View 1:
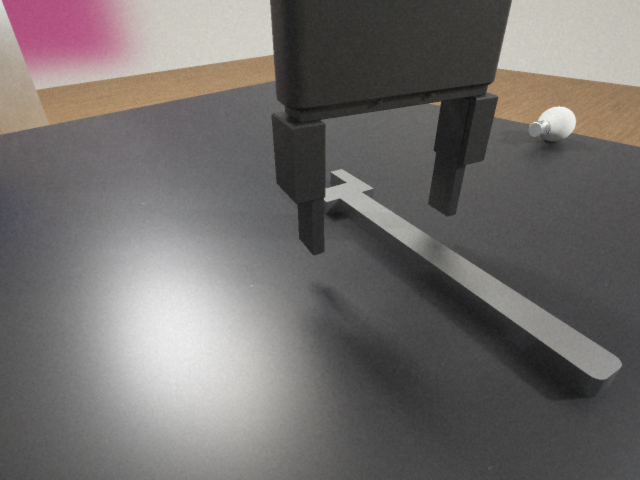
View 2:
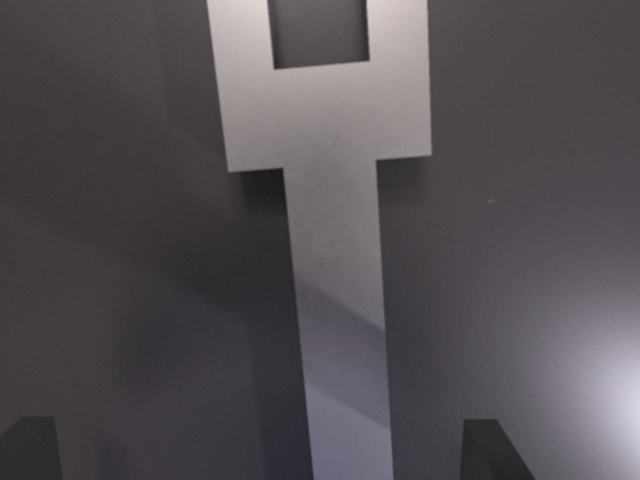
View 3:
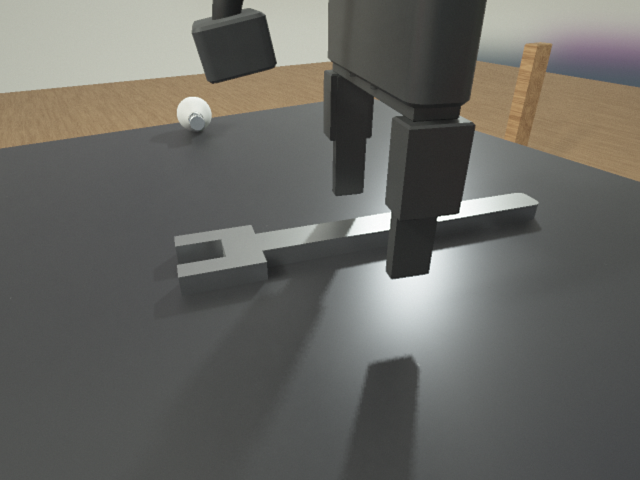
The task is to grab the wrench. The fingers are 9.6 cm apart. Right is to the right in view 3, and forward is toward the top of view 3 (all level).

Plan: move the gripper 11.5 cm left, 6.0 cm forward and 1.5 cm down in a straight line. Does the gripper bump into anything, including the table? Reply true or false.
true
